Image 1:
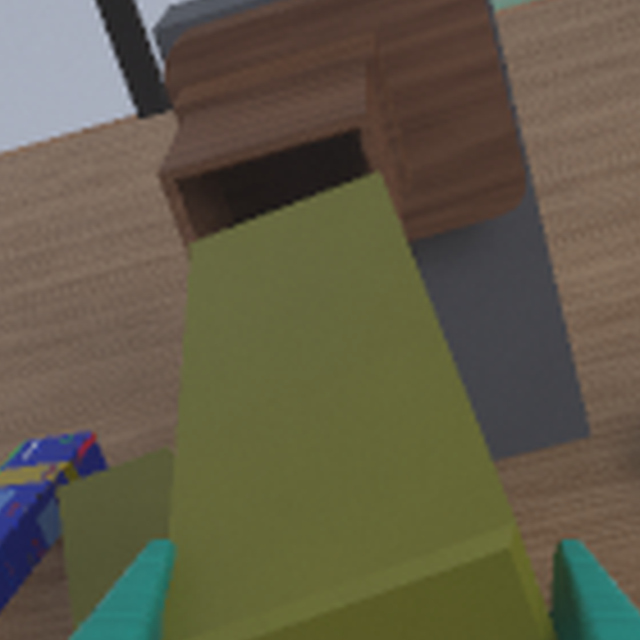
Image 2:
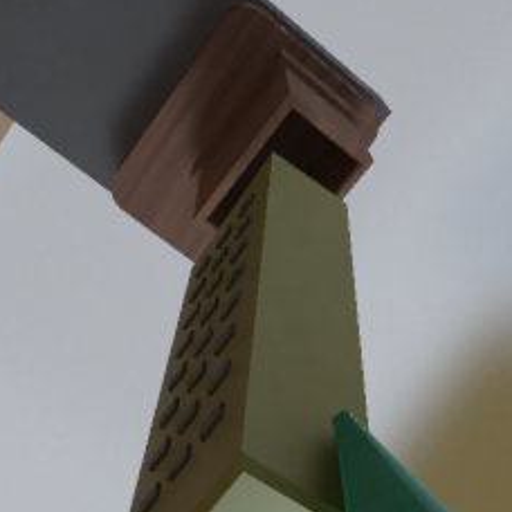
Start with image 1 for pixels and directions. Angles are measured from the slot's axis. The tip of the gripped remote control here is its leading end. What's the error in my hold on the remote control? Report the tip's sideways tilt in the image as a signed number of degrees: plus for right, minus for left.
-5°
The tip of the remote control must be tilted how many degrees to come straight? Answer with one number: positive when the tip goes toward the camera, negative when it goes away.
+2°
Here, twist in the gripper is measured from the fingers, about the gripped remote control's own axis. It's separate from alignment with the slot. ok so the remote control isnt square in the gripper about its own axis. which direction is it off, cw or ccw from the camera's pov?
ccw
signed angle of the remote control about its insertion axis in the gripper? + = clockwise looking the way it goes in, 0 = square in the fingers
-20°
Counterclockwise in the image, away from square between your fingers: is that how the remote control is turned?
Yes
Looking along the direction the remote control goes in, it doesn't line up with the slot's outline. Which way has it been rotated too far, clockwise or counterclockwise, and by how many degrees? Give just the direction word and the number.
counterclockwise 4
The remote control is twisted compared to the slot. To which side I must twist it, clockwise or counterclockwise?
Clockwise
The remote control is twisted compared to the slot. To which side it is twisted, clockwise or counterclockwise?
Counterclockwise
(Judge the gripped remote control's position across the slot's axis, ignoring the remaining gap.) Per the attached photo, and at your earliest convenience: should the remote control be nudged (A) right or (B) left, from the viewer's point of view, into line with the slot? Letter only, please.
B
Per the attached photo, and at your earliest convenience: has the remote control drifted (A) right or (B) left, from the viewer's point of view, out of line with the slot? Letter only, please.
A
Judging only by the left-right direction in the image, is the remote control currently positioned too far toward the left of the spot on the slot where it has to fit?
No
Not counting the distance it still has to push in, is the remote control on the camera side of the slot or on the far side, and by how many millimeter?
On the camera side, 1 mm.
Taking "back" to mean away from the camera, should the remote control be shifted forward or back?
back
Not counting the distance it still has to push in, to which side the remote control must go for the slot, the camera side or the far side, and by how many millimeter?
To the far side, 1 mm.
